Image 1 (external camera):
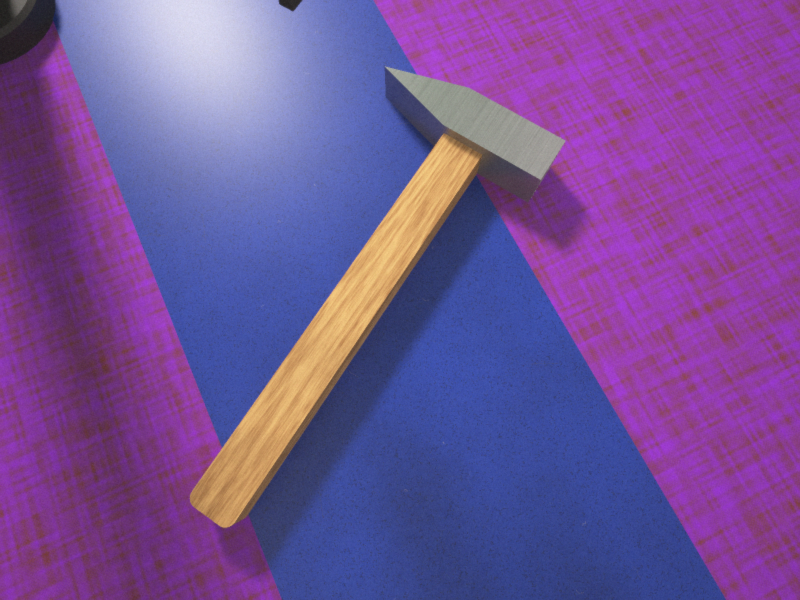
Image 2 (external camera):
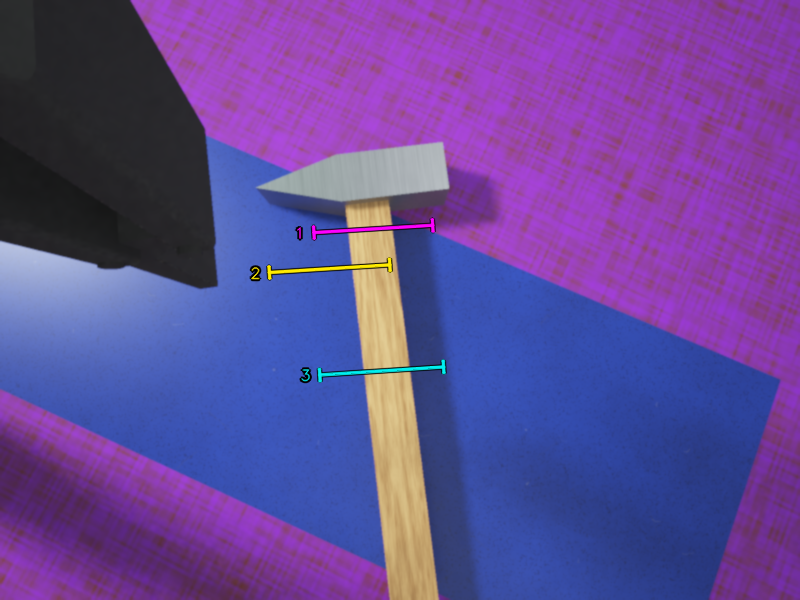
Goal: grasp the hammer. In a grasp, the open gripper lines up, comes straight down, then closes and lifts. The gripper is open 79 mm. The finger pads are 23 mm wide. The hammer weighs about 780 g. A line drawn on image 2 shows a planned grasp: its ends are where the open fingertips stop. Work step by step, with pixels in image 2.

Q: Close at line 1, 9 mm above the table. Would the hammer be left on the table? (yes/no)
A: Open fingertips: (313, 232) and (432, 225)
Way in: clear.
The fingers overlap it by 14 mm from their tips.
Width at the pads: 28 mm
Once gripped, the pads press on it head-on.
Weight: about 780 g
Center of mass: (373, 209), 12 mm horizontally from the middle of where it's gripped
The pads can hold that.
Answer: no
